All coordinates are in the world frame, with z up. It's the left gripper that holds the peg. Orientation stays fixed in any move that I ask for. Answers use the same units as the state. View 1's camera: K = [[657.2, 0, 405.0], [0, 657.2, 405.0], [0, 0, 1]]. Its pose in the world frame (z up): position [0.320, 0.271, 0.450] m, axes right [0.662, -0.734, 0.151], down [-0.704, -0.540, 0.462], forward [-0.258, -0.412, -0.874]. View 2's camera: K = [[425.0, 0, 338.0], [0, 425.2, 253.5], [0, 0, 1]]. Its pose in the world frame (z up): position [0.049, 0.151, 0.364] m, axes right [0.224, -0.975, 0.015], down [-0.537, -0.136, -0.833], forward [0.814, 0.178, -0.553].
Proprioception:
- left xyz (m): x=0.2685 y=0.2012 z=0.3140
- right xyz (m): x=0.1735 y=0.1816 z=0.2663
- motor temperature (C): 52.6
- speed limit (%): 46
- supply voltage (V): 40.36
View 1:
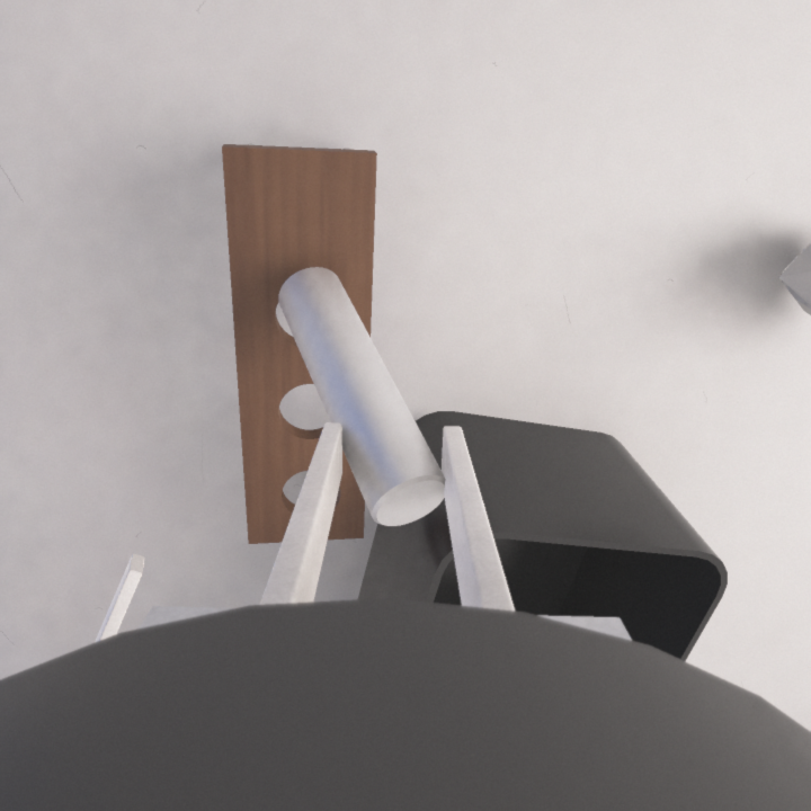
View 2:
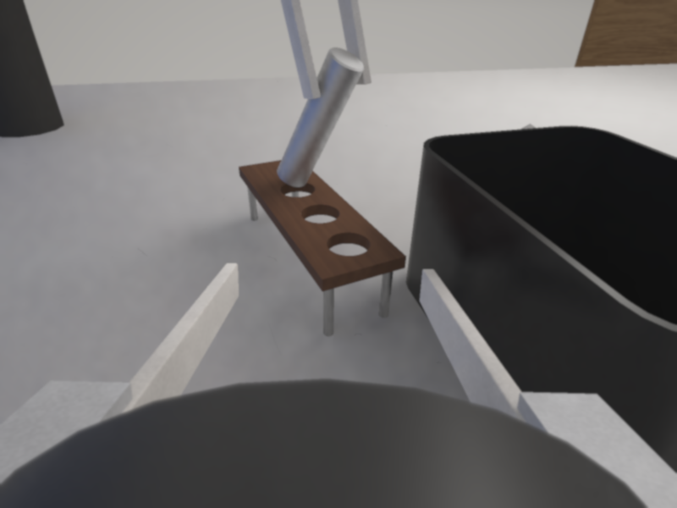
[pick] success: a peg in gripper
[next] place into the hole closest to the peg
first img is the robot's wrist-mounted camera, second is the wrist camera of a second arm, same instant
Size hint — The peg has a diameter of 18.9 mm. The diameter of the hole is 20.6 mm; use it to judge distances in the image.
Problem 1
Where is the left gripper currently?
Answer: x=0.2685 y=0.2012 z=0.3140

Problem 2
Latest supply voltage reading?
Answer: 40.36 V

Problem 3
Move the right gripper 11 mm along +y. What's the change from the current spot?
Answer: x=0.0000 y=0.0110 z=0.0000
